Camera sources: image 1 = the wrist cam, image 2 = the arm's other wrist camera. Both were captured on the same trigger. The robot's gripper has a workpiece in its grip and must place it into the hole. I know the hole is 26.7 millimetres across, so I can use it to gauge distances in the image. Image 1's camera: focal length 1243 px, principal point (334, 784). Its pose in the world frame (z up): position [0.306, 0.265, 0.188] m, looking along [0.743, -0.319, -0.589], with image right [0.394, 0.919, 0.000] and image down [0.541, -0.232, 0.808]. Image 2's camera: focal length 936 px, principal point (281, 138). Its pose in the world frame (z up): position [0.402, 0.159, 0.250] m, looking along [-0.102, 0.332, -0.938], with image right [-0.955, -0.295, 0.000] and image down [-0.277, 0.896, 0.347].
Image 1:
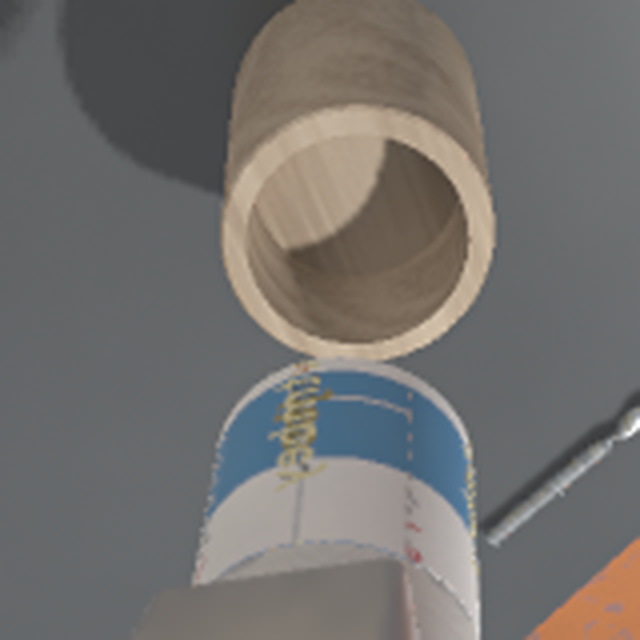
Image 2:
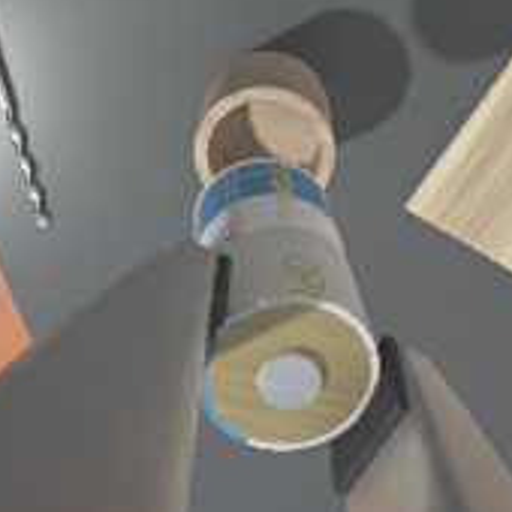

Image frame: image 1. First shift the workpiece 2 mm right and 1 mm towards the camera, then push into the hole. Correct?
No. Swing the workpiece's tail end 3 deg right and 5 deg away from the camera, pivoting on its tip. Then make that move, and push it straight in.
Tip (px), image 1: (344, 471)
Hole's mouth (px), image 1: (357, 247)
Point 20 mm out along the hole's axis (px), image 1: (359, 347)
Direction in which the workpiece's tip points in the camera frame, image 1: [0.05, -0.75, 0.66]
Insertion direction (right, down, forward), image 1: [0.00, -0.81, 0.59]
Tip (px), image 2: (262, 219)
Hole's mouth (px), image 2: (264, 154)
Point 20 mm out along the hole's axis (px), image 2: (263, 189)
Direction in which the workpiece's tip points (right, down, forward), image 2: [-0.10, -0.36, 0.93]
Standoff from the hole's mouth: 39 mm
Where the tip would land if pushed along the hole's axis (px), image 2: (265, 146)
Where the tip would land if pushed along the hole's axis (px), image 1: (342, 255)
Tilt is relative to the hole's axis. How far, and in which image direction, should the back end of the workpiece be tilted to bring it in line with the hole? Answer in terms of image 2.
6° to the left
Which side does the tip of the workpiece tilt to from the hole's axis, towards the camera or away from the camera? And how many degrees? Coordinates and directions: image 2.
Towards, 1 deg
